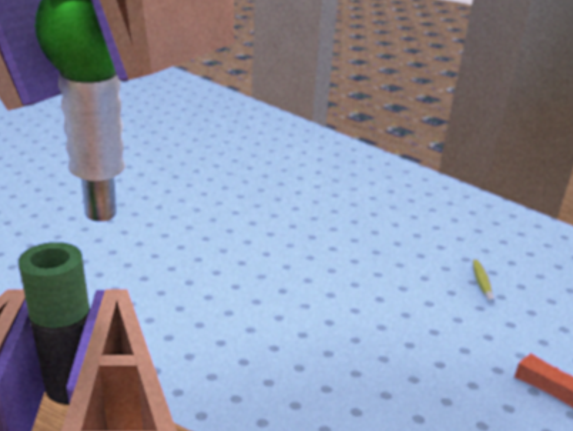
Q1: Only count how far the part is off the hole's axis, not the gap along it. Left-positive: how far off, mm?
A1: -7.5 mm
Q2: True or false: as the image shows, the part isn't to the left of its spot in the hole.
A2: True
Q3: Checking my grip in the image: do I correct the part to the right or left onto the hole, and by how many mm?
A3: Left, 7.5 mm
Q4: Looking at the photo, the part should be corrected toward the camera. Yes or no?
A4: Yes
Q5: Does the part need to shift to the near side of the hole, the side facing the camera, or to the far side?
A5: near
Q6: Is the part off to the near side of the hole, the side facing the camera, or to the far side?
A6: far
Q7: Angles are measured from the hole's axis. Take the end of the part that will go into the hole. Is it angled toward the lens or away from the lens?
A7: Away from the lens
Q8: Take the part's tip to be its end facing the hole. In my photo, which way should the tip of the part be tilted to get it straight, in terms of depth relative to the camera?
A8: Toward the camera
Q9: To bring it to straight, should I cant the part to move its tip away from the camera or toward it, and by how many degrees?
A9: Tip toward the camera, 5°
